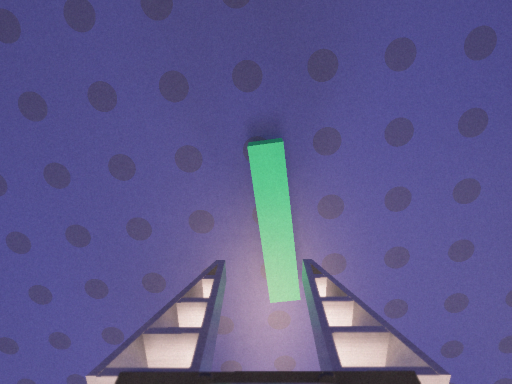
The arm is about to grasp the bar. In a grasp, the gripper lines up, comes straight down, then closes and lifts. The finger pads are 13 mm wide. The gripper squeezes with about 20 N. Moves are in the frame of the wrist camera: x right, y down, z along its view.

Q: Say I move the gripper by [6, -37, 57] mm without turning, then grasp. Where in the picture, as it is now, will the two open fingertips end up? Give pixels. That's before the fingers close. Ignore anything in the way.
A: [242, 199] and [299, 198]

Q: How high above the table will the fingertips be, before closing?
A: 5 mm

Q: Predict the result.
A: It's held firmly, and lifts cleanly.

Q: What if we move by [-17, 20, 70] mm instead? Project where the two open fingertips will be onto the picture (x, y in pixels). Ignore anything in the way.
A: [213, 272] and [266, 272]

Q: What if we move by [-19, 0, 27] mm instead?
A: [199, 259] and [265, 258]

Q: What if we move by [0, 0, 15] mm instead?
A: [228, 263] and [298, 262]

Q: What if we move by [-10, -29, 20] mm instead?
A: [213, 213] and [281, 212]

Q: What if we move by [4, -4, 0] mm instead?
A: [234, 263] and [310, 262]

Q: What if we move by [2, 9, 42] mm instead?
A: [235, 267] and [295, 267]

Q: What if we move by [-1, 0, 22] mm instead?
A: [228, 261] and [295, 260]
